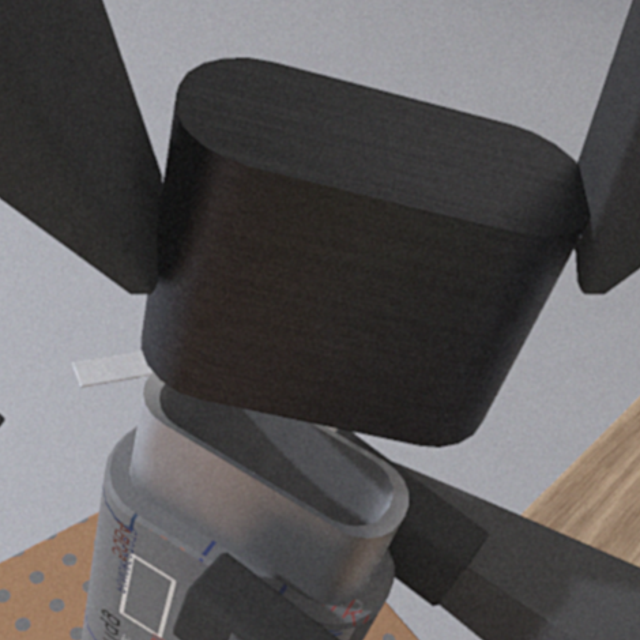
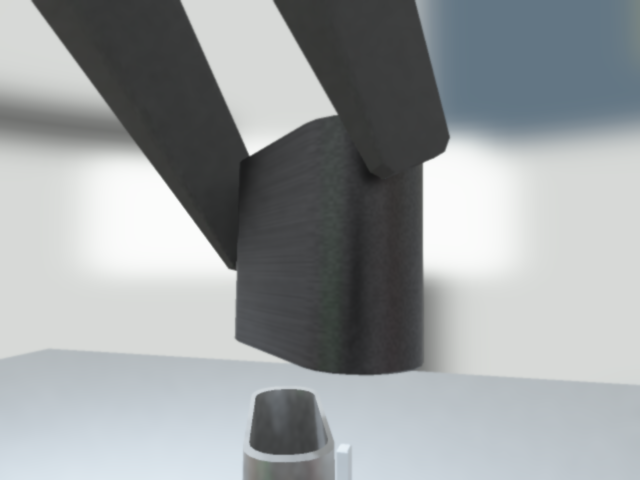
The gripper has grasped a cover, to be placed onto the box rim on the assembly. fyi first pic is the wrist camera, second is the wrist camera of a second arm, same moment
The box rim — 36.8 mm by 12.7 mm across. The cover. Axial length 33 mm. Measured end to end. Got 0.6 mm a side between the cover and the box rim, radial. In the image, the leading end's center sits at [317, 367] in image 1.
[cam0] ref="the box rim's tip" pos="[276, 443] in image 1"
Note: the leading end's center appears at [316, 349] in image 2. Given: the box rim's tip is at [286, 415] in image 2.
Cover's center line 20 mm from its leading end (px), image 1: [358, 243]
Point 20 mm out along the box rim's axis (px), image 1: [311, 337]
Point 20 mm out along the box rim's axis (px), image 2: [286, 293]
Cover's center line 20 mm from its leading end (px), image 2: [317, 229]
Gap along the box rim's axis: 10.8 mm
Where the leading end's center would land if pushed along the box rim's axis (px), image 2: [316, 415]
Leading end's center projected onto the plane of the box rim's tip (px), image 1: [298, 421]
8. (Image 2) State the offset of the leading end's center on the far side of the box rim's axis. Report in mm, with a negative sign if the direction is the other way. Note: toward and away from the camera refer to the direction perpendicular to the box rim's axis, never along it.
-0.3
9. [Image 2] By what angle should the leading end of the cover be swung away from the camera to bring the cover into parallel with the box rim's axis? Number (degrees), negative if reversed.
+1
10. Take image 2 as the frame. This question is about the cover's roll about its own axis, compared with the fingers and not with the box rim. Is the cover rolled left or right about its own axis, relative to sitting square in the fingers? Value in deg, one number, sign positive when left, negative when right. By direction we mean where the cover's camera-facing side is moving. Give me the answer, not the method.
+3
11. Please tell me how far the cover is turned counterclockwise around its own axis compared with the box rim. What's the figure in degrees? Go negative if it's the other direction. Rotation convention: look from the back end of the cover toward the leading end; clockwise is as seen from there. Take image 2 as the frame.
+23
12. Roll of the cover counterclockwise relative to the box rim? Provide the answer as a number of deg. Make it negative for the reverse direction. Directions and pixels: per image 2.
+23
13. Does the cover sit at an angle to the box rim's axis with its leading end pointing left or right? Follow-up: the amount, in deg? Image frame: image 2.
1° left
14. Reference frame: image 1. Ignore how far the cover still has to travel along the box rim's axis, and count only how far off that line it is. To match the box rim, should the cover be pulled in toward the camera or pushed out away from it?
Pulled in
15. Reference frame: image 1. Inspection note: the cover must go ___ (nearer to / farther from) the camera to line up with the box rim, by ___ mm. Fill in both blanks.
Nearer to, 4.5 mm
